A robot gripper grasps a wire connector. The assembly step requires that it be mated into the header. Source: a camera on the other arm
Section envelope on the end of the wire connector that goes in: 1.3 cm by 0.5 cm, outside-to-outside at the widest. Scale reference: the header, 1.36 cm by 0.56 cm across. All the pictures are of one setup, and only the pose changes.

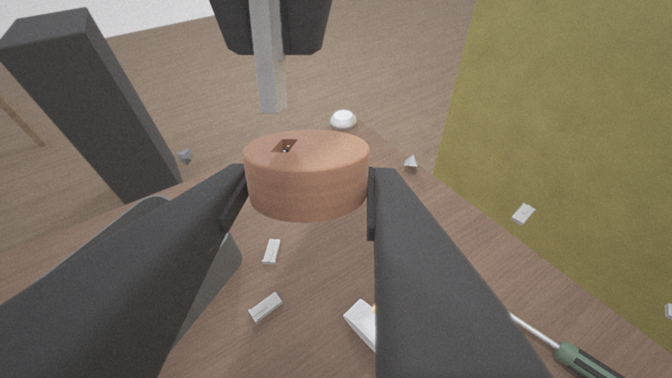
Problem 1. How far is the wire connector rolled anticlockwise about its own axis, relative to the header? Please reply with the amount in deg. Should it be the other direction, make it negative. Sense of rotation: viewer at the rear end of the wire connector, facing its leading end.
+1.8
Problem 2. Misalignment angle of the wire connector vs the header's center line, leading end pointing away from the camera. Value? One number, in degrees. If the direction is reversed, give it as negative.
-2.4
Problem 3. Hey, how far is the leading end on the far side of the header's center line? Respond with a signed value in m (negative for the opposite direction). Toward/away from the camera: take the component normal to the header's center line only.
+0.0007
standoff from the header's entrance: 0.0109 m

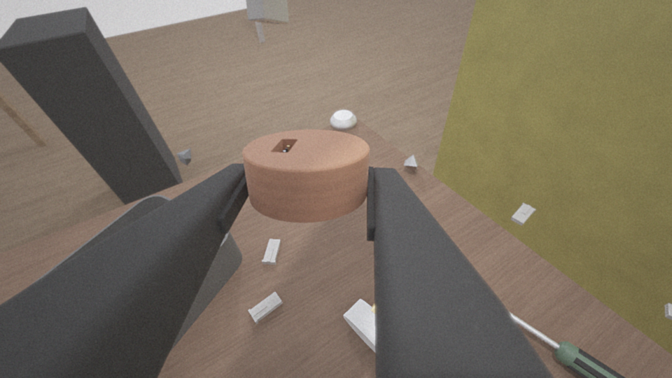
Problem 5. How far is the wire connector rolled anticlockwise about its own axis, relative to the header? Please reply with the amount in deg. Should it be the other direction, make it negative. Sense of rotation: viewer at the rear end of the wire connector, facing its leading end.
-14.0
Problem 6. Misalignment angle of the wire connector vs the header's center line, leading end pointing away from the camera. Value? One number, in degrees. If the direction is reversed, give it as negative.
-2.5
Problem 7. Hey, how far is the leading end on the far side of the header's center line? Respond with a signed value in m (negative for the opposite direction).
+0.0017
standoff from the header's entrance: 0.0340 m

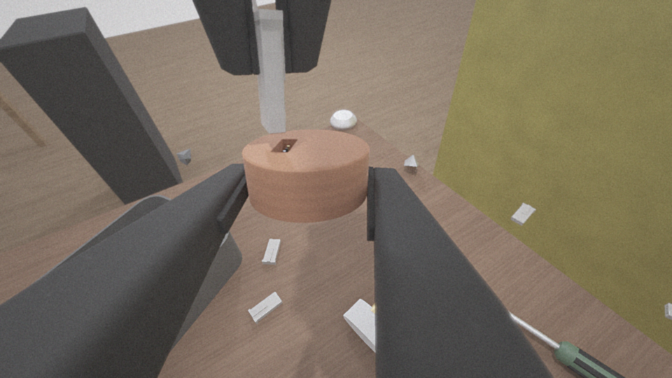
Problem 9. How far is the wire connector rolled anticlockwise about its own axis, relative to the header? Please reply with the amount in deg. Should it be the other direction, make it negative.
+28.8
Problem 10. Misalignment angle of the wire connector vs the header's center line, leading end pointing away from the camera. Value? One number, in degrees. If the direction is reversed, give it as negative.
-1.3
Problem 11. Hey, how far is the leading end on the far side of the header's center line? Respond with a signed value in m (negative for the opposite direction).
-0.0025
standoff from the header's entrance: 0.0062 m

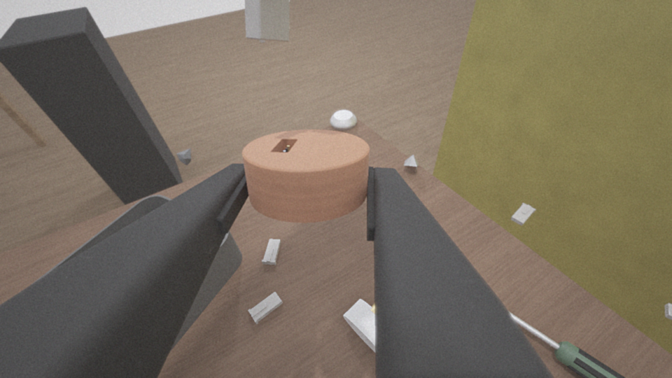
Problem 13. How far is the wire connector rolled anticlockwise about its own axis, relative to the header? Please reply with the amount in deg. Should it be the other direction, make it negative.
-20.9
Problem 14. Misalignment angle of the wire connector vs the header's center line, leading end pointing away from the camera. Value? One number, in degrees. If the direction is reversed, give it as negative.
+1.2
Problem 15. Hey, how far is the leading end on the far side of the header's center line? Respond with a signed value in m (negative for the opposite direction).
+0.0026
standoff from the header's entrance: 0.0297 m

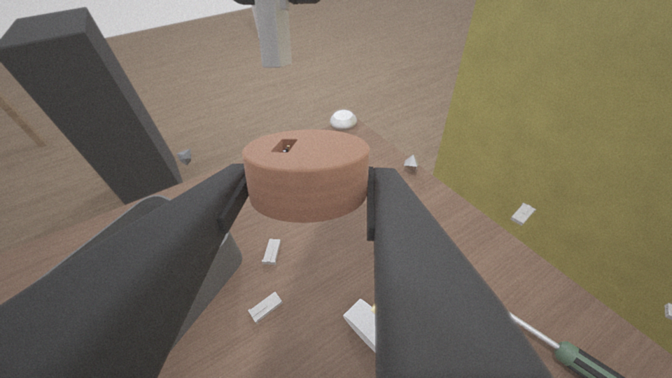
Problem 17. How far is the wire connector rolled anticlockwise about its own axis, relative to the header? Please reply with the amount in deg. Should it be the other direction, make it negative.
0.0
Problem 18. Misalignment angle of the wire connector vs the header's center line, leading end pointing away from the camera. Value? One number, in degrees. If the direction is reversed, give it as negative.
0.0
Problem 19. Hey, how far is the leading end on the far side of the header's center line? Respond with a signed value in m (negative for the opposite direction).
0.0000
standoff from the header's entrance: 0.0232 m

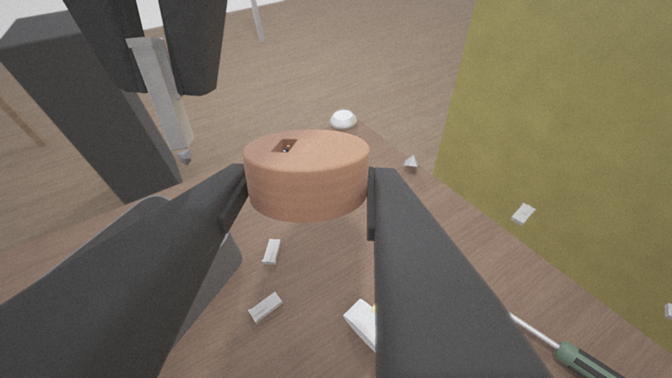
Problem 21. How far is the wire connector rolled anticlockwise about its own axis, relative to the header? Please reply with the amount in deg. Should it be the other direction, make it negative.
+22.1
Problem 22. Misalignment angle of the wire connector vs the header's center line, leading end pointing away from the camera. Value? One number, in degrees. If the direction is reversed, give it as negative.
-2.1
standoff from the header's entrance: 0.0007 m

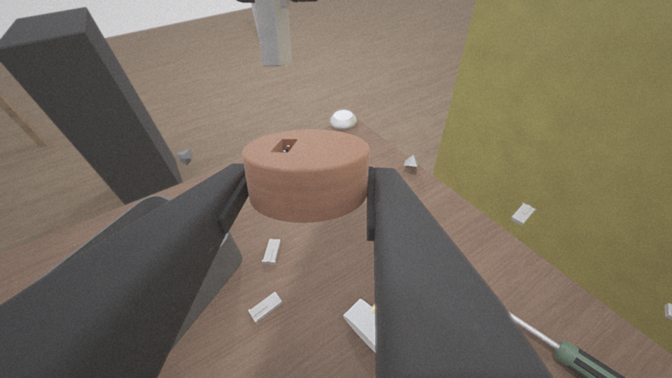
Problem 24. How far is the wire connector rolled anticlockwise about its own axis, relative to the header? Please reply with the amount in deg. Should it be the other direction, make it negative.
0.0
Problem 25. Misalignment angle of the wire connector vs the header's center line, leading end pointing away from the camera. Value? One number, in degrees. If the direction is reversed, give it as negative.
+0.5
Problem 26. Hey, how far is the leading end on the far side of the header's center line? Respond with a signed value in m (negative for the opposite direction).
-0.0002
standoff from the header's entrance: 0.0236 m
